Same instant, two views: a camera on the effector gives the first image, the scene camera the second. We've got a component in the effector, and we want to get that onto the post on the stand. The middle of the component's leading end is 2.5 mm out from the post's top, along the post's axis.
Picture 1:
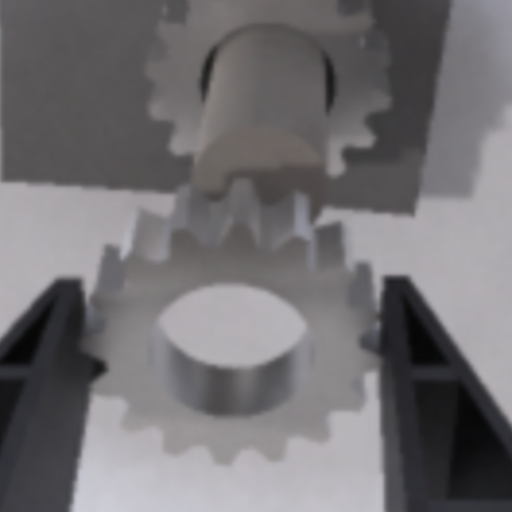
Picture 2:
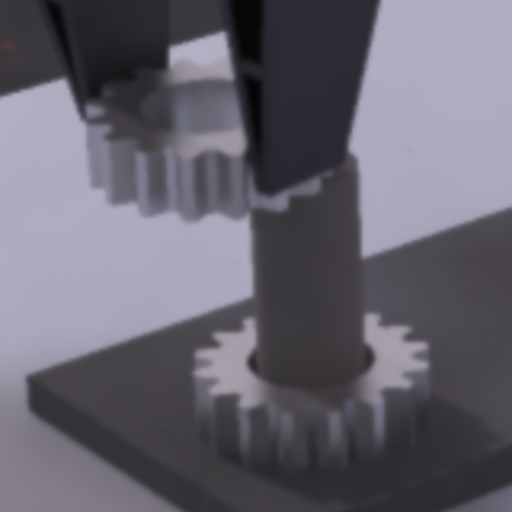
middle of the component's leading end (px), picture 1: (233, 305)
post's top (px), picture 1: (259, 187)
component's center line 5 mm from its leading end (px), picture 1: (232, 334)
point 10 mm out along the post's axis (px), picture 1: (255, 240)
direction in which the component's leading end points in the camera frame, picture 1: [-0.03, -0.61, 0.79]
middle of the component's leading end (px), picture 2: (211, 169)
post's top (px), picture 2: (303, 165)
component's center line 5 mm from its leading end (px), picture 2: (209, 130)
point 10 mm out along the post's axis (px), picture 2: (299, 87)
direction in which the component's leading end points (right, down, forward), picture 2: [0.03, 0.93, 0.37]
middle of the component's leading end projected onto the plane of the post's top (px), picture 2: (212, 188)
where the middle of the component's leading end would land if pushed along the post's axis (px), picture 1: (235, 291)
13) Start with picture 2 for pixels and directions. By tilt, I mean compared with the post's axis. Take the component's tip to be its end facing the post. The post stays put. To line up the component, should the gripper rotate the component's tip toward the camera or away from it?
Rotate the tip 2° toward the camera.
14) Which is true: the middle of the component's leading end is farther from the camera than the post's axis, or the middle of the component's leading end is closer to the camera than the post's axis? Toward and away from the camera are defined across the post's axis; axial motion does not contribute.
closer
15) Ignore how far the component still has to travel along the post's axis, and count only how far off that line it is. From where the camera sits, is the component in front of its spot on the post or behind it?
in front
